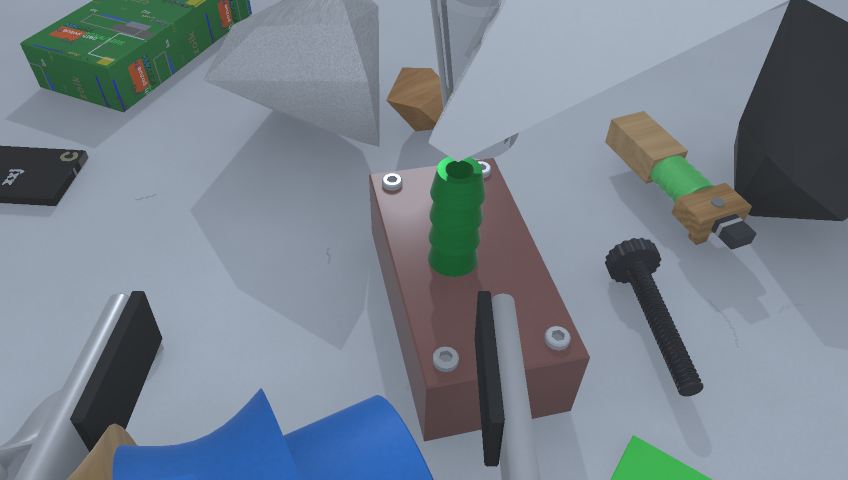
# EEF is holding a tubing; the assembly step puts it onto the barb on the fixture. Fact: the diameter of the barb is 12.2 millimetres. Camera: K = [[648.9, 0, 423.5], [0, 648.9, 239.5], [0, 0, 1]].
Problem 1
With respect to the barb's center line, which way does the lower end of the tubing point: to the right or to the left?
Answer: right
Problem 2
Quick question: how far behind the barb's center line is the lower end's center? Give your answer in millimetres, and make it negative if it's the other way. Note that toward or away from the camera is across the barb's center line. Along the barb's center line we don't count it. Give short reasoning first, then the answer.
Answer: Lower end at (482,125), barb at (459,169)
Gap along the axis ≈ 6.9 mm
Pushed straight on, it lands at (479,151)
Its miss has a component of 19.9 px away from the viewer
Scale that way ≈ 2.95 px/mm
Offset = 19.9 / 2.95 = 6.7 mm
Final answer: 6.7
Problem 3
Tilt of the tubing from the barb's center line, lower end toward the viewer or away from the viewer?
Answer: away
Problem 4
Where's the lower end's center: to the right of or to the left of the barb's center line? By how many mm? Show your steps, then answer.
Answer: Lower end at (482,125), barb at (459,169)
Gap along the axis ≈ 6.9 mm
Pushed straight on, it lands at (479,151)
Its miss has a component of 18.5 px to the right
Scale that way ≈ 4.67 px/mm
Offset = 18.5 / 4.67 = 4.0 mm
Final answer: right, 4.0 mm
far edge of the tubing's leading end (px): (484,91)
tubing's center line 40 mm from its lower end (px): (483,10)
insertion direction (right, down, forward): [-0.02, 0.69, 0.72]
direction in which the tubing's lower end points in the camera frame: [0.08, 0.26, 0.96]
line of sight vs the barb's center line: 50°
